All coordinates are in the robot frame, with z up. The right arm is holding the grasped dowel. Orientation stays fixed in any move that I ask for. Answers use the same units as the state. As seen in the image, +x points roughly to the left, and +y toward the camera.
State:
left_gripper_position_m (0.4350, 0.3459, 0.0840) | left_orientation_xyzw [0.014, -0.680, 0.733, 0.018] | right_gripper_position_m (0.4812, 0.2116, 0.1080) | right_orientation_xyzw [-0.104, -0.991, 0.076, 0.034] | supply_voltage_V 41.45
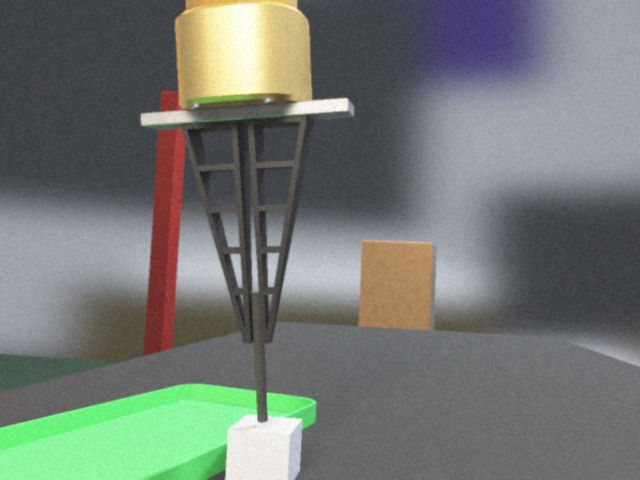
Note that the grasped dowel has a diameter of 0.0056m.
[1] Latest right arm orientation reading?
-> [-0.104, -0.991, 0.076, 0.034]

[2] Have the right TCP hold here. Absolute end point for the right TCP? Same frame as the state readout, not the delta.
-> (0.4812, 0.2116, 0.1080)
